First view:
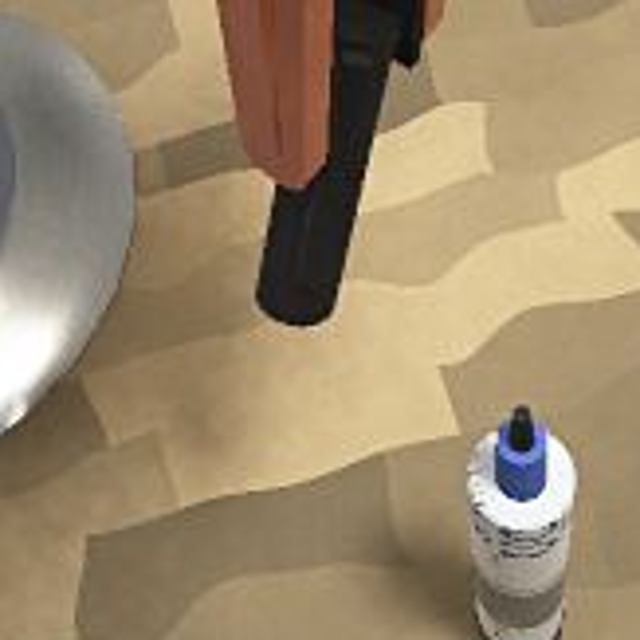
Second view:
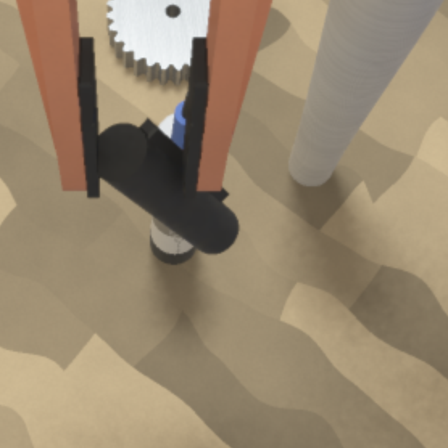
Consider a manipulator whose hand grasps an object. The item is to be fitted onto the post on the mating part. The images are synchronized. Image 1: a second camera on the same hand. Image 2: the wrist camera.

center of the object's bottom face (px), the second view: (215, 230)

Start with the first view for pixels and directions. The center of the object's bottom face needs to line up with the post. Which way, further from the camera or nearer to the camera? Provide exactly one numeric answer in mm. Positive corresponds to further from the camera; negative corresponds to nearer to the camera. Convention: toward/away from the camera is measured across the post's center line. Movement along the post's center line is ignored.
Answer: -19.2
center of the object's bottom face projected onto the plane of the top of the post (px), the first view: (297, 307)
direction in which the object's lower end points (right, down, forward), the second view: [0.43, 0.34, 0.84]

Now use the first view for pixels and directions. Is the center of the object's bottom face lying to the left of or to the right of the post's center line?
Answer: left

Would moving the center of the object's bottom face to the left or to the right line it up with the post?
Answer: right
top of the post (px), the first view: (521, 413)
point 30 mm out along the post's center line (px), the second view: (199, 24)
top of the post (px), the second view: (191, 94)
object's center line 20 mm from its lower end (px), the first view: (319, 183)
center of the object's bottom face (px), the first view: (295, 299)
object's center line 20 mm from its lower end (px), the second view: (177, 199)
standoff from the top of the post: 2.3 mm
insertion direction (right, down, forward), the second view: [0.00, 0.37, 0.93]

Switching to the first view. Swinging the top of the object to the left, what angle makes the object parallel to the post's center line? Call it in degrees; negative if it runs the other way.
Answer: 17

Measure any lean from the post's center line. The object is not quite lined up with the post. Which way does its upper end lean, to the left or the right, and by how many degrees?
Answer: To the right, 17°
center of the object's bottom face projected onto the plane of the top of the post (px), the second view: (214, 233)
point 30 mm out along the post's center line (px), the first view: (522, 310)

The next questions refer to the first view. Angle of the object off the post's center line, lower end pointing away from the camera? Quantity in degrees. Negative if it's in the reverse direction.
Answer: -19

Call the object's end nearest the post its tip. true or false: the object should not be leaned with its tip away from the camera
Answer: false

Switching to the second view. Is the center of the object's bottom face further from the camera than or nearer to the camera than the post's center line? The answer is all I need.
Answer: nearer

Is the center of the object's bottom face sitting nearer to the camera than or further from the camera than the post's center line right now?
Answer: nearer
